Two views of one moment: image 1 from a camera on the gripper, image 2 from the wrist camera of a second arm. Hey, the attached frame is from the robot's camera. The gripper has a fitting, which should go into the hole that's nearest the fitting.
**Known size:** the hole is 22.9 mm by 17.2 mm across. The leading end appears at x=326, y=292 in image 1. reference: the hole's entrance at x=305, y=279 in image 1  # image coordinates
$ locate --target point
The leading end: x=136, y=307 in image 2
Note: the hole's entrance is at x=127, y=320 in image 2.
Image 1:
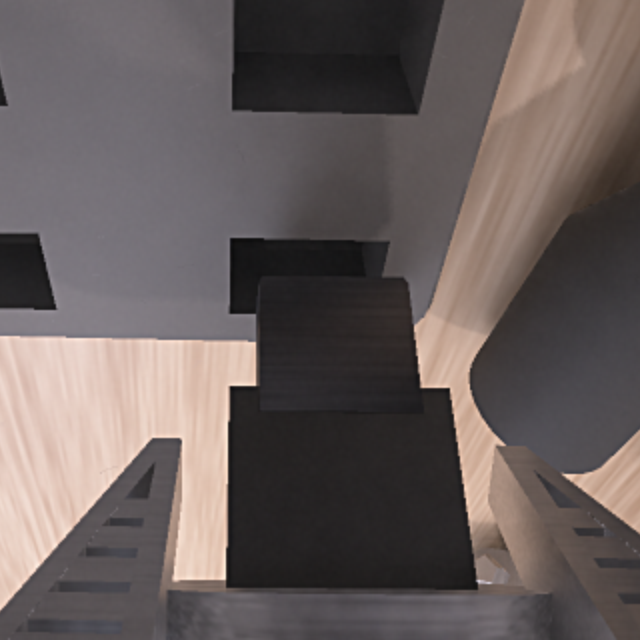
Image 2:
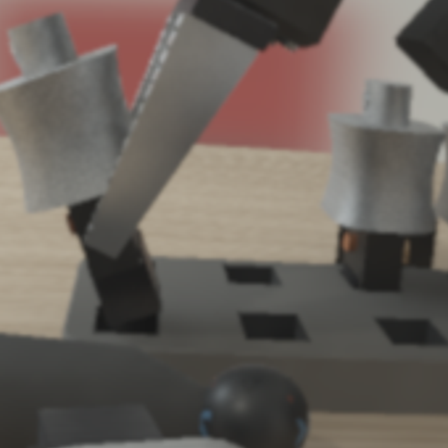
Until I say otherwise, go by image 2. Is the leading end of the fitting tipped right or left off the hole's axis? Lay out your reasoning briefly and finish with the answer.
Leading end at x=136, y=307
50 mm back along its center line: x=72, y=127
If it were straight, that would be at x=144, y=117
The difference has a component of 71.5 px left
At about 4.0 px/mm, that's 71.5 / 4.0 = 17.9 mm
Its back end leans asin(17.9 / 50) = 21° that way, so its leading end points right
Answer: right
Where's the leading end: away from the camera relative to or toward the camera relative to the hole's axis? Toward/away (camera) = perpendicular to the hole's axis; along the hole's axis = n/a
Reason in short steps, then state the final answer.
Image 2: leading end at x=136, y=307, hole at x=127, y=320
Image 1: leading end at x=326, y=292, hole at x=305, y=279
Let g be the gap along the axis, d the offset away from image 2's camera, and s the offset to the right in image 2
s ≈ 2.3 mm
In image 2 it looks 3.3 mm out along the axis: 0.95 g + 0.32 d = 3.3
In image 1 it looks 2.9 mm across the axis (right is positive): -0.99 d + 0.14 s = 2.9
Solving: g = 4.4 mm, d = -2.6 mm
Answer: toward
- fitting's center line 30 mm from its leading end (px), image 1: x=340, y=530
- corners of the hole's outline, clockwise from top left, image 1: x=230, y=237, x=390, y=241, x=373, y=316, x=229, y=313
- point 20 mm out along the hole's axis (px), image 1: x=315, y=399
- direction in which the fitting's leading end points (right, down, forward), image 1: [0.01, -0.87, 0.50]
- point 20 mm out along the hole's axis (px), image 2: x=130, y=247
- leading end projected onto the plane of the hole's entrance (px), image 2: x=135, y=323
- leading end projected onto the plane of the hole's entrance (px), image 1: x=324, y=269
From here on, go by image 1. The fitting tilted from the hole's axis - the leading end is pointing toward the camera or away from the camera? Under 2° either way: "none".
toward
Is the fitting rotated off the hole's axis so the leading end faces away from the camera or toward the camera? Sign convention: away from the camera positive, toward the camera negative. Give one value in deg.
-21
